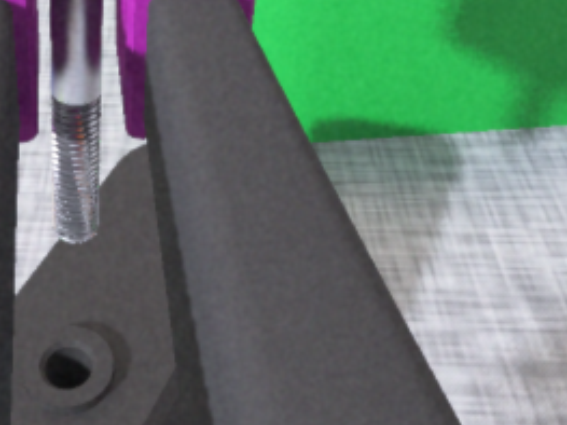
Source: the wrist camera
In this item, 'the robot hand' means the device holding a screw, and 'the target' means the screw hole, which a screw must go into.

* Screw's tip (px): (75, 227)

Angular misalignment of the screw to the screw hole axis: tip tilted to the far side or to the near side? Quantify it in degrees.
2.5° to the near side
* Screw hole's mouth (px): (67, 364)

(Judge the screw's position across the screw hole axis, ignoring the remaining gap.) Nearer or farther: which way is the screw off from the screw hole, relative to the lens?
Nearer

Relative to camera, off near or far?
Near

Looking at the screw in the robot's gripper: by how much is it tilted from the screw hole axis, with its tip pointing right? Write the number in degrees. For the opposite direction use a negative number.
-5.3
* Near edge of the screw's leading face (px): (78, 243)
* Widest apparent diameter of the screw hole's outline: 48 px
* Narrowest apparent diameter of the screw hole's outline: 42 px
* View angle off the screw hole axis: 34.9°

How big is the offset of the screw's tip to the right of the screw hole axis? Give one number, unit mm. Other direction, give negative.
3.0
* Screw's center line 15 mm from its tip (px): (76, 114)
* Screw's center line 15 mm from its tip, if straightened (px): (62, 119)
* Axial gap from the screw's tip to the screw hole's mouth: 25.1 mm
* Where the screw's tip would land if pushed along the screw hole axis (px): (92, 368)
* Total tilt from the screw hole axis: 5.9°
